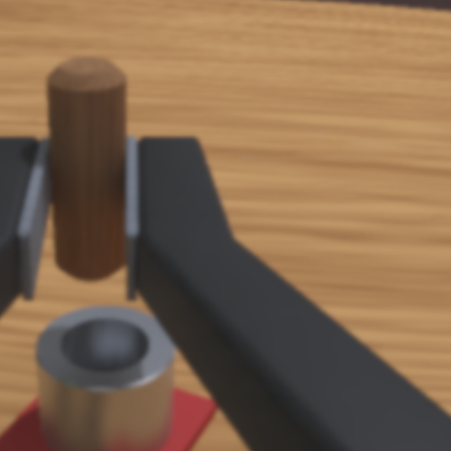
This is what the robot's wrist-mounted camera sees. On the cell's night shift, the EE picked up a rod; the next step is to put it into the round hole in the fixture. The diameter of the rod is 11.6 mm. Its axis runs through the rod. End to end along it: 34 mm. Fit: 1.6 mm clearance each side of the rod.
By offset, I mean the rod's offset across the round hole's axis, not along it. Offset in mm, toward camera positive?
-3.6 mm

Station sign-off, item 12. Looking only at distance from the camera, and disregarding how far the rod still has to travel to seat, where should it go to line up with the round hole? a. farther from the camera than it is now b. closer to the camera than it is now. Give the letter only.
b

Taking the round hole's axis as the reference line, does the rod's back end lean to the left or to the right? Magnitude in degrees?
0.1° left

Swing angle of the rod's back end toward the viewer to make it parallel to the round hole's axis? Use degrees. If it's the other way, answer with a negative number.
0.1

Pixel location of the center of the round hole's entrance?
x=105, y=343

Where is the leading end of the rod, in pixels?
x=91, y=268

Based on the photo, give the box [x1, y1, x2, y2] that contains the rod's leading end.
[66, 256, 115, 282]

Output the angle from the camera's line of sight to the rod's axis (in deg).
58.3

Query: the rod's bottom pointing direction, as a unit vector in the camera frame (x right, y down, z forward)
[0.00, 0.90, 0.44]

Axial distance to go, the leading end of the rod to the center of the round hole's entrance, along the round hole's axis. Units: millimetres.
12.3 mm

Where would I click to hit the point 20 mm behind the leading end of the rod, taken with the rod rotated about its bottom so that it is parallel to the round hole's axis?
x=88, y=154

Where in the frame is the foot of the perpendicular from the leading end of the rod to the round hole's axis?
x=103, y=280

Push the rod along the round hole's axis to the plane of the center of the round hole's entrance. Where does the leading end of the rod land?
x=92, y=331
